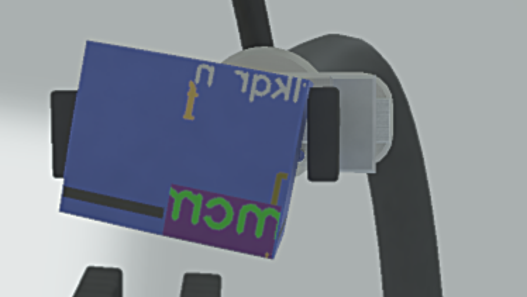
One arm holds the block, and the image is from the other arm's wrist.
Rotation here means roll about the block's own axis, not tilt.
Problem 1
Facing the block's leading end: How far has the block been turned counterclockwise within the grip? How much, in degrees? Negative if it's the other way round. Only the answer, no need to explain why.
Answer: -11
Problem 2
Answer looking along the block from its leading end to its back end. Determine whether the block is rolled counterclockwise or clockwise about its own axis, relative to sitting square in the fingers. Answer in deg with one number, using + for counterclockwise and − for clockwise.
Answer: -11
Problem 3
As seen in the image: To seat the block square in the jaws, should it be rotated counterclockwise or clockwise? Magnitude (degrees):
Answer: 11° counterclockwise
